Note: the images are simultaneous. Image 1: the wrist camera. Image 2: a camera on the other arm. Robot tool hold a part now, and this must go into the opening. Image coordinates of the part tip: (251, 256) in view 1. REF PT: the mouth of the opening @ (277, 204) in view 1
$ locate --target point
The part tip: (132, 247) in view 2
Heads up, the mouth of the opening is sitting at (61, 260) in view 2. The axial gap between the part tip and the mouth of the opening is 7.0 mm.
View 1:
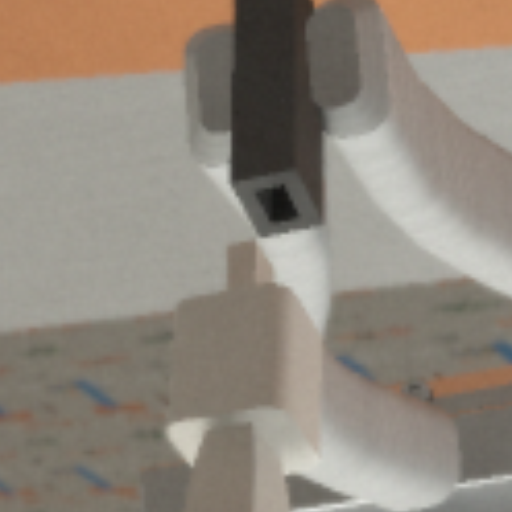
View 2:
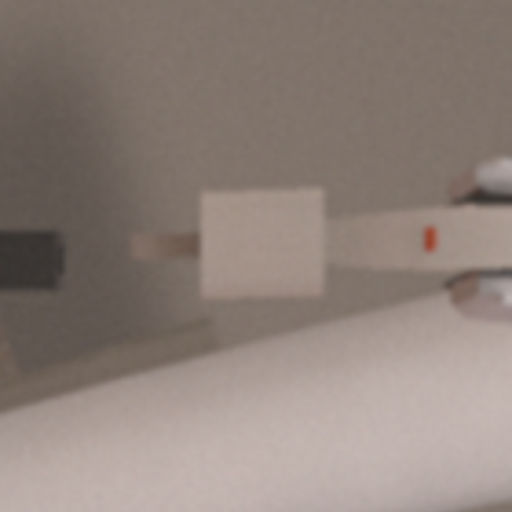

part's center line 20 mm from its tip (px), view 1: (243, 464)
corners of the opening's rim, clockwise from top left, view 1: (253, 191), (283, 184), (300, 217), (271, 224)
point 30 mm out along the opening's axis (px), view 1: (274, 504)
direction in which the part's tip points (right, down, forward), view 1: [0.02, -0.89, 0.45]
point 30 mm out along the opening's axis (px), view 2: (371, 262)
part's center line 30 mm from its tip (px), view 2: (445, 238)
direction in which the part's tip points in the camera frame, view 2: [-0.98, 0.00, 0.20]
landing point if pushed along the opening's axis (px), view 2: (63, 247)
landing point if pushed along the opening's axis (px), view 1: (252, 190)

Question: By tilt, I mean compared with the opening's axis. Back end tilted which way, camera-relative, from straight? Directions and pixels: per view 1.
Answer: Away from the camera.

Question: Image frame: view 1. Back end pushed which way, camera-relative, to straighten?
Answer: Toward the camera.

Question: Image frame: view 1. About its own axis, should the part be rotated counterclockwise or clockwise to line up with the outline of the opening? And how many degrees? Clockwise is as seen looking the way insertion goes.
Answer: Can't tell exactly from this view: probably between 7 degrees clockwise and 23 degrees counterclockwise. A closer look or another angle would help.

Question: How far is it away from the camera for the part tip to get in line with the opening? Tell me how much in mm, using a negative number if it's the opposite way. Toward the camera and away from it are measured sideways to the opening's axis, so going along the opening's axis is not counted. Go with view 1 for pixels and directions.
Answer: 1.8

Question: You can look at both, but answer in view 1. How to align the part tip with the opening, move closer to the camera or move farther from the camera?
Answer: farther

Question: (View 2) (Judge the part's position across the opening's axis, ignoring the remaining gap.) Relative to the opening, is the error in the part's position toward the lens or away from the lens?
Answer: Away from the lens

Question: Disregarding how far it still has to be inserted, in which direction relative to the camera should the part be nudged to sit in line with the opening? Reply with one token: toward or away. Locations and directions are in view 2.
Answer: toward
